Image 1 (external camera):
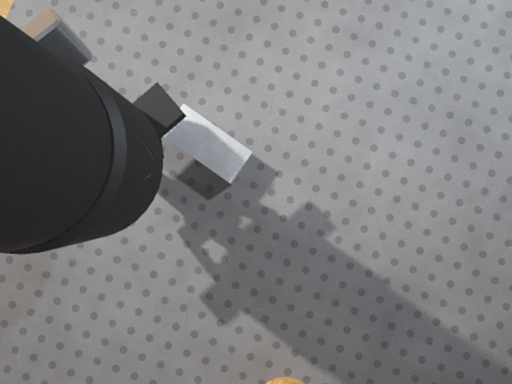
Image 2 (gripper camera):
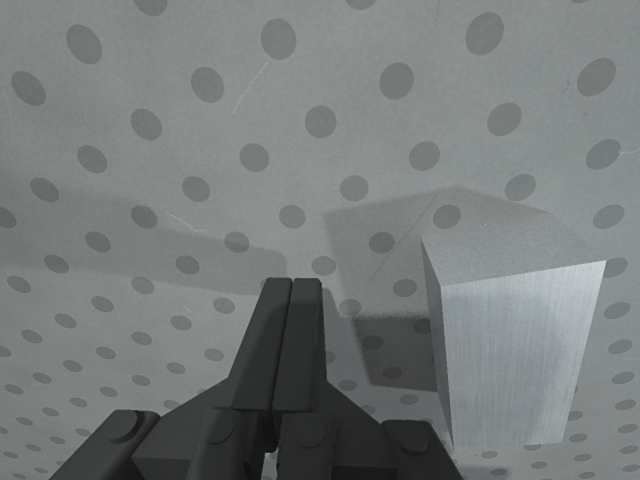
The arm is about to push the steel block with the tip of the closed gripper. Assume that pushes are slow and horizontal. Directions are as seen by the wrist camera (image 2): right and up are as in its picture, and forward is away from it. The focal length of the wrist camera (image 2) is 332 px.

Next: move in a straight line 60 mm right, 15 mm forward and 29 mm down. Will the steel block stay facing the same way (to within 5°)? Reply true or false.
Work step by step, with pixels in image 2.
The push goes from [294, 299] to [494, 383].
In image 2, it goes mostly right.
The center of mass is at [496, 346]. Projected to the push's height, it's at [492, 340].
The push's line passes below the center of mass.
Pushing right, below the center of mass, turns it counterclockwise.
Answer: false

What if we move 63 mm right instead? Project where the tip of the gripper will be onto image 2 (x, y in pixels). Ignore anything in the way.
[532, 299]

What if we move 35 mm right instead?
[425, 299]

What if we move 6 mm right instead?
[316, 299]
